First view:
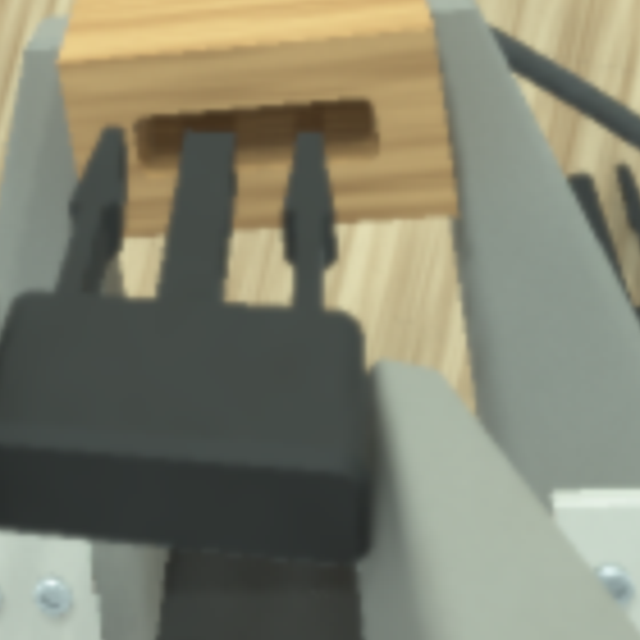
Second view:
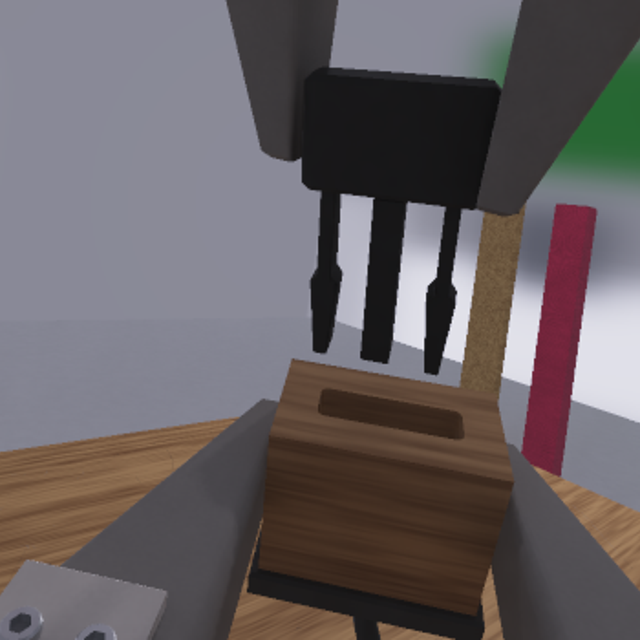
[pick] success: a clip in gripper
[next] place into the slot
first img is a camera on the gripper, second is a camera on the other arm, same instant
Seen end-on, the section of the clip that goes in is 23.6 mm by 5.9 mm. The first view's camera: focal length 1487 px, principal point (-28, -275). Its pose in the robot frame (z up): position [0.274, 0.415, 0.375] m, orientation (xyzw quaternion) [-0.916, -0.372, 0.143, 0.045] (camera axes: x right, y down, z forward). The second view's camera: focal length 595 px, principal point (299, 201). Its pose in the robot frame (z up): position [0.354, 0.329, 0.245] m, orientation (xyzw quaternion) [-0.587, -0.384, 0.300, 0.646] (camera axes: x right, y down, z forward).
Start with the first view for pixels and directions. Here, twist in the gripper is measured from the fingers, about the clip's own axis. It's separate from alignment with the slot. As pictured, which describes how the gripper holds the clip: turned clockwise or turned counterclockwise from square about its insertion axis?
It's held turned counterclockwise from square.

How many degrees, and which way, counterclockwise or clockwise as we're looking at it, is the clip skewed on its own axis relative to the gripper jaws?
11.5 degrees counterclockwise

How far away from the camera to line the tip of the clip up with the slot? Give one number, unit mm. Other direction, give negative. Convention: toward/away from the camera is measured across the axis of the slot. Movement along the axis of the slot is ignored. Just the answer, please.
3

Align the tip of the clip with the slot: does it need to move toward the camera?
no

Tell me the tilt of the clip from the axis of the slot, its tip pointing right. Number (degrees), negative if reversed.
2.8

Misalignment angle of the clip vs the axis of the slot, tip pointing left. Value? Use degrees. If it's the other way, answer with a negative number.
-2.8

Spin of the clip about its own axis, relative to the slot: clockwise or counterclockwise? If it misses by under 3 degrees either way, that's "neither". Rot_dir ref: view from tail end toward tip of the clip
clockwise

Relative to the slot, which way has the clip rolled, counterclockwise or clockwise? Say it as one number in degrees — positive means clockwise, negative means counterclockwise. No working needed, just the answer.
5.6
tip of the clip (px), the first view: (211, 157)
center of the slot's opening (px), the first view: (255, 138)
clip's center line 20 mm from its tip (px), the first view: (194, 272)
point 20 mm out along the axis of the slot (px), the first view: (256, 243)
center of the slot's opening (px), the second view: (390, 413)
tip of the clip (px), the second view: (376, 353)
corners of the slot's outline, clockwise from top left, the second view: (322, 387), (461, 412), (465, 441), (316, 414)
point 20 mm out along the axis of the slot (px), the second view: (407, 314)
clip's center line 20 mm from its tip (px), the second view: (386, 249)
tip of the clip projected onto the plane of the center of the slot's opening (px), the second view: (369, 397)
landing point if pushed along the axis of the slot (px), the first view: (213, 113)
